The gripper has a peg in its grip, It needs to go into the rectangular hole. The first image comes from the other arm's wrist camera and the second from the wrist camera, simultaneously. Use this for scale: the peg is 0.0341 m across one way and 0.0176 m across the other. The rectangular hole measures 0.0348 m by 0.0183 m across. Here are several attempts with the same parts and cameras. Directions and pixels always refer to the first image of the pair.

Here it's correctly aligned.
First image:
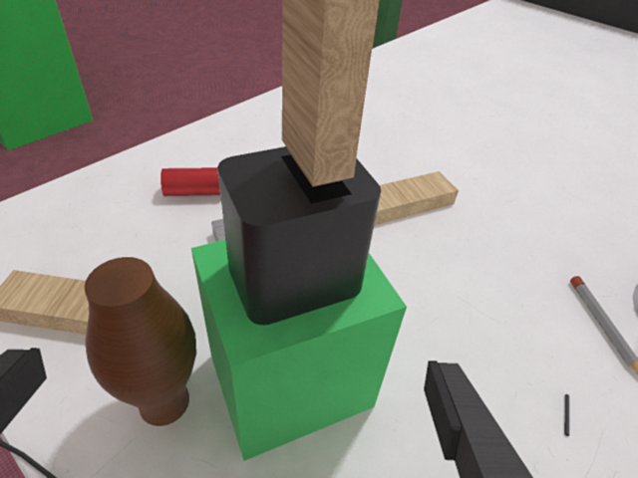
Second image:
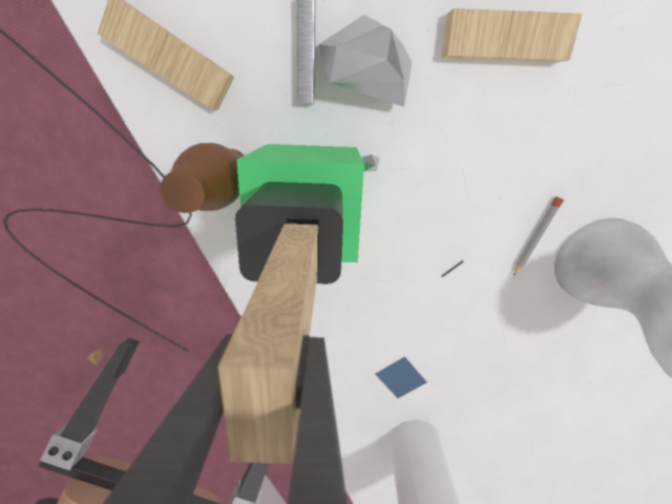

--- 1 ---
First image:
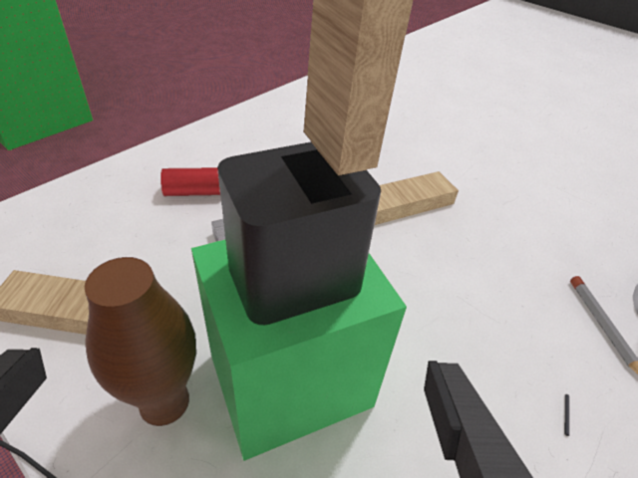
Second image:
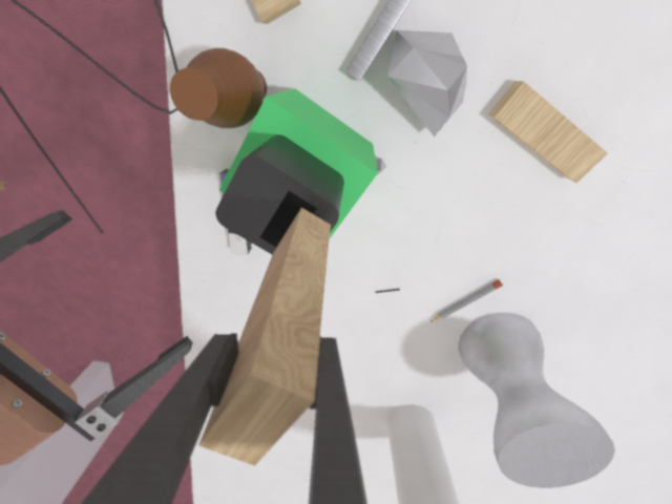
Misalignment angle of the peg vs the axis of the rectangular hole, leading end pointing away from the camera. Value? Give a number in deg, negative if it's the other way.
-2

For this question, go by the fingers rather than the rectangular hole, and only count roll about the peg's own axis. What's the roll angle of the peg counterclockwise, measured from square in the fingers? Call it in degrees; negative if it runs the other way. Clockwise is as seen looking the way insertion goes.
-30

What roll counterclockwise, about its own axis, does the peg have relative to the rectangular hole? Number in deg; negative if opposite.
1

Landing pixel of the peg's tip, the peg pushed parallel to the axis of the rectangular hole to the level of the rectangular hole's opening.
(336, 169)

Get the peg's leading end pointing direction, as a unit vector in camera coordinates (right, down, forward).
[-0.09, 0.74, 0.67]

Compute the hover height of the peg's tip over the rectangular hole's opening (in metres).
0.0105 m

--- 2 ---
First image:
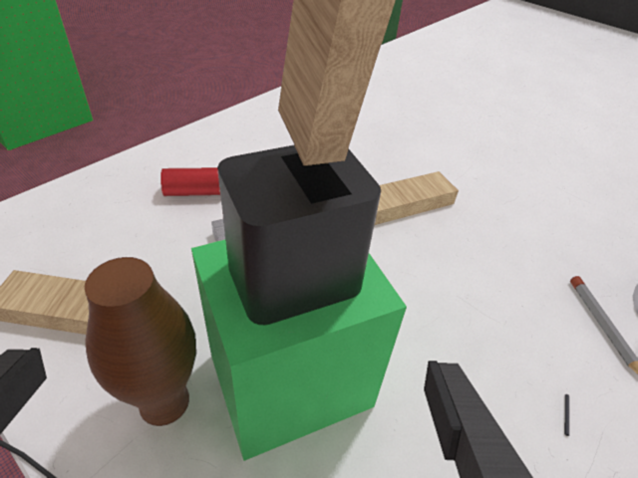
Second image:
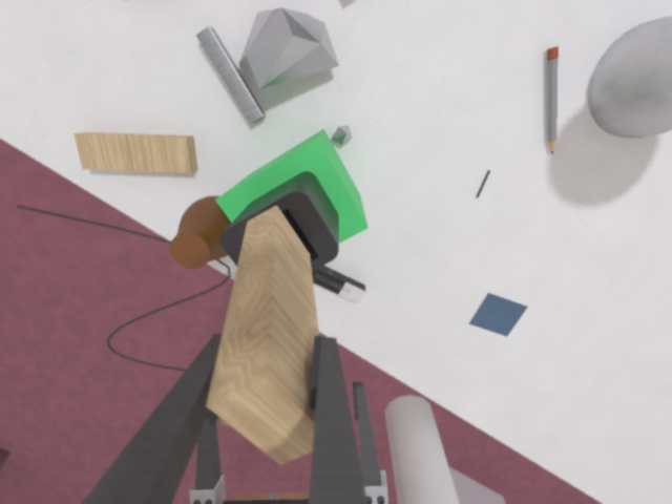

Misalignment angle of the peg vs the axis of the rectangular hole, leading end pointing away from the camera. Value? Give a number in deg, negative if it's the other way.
7

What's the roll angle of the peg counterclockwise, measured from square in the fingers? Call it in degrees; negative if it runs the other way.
29

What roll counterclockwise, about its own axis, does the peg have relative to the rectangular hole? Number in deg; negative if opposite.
-2

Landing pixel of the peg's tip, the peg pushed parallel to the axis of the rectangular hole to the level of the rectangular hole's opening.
(308, 164)

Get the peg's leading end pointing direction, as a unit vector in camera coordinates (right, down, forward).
[-0.19, 0.60, 0.77]

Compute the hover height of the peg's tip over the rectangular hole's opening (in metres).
0.0148 m

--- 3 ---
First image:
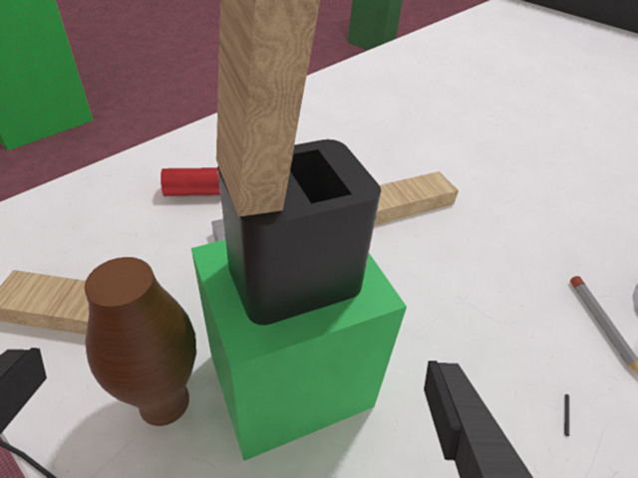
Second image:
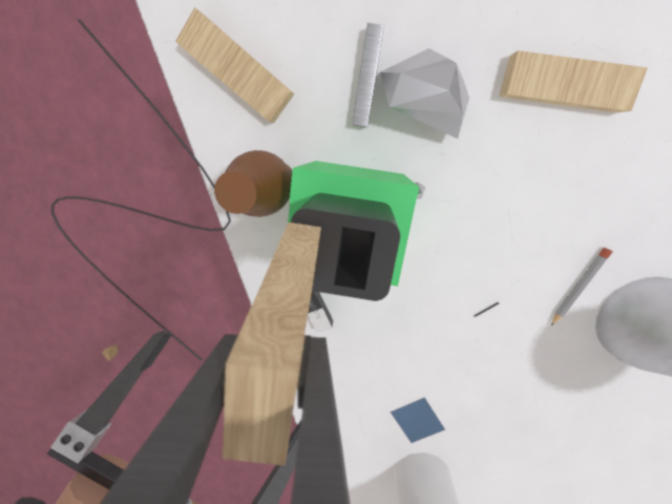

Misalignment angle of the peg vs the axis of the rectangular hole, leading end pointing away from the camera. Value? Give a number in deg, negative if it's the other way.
3

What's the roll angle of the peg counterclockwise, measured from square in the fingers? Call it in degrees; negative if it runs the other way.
-7

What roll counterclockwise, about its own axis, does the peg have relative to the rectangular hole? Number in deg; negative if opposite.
-1

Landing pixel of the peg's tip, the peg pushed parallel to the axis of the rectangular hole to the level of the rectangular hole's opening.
(248, 189)

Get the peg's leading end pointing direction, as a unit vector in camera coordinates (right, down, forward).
[-0.18, 0.67, 0.72]

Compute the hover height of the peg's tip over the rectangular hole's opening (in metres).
0.0029 m

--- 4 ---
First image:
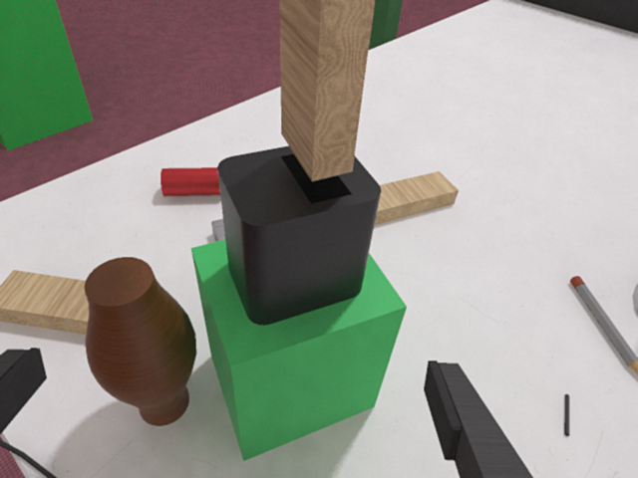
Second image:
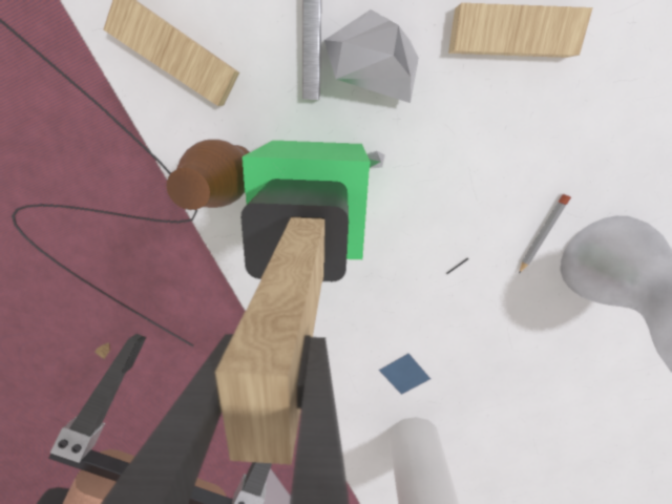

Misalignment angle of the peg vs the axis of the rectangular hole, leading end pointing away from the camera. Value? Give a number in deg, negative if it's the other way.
2

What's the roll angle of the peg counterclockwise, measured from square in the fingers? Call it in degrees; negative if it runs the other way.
0

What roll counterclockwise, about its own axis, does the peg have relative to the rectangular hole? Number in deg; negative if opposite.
0

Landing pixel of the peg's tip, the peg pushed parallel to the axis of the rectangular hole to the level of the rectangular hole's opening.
(314, 170)

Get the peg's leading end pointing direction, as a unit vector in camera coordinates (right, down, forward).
[-0.05, 0.69, 0.73]

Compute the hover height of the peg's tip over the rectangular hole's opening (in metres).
0.0093 m
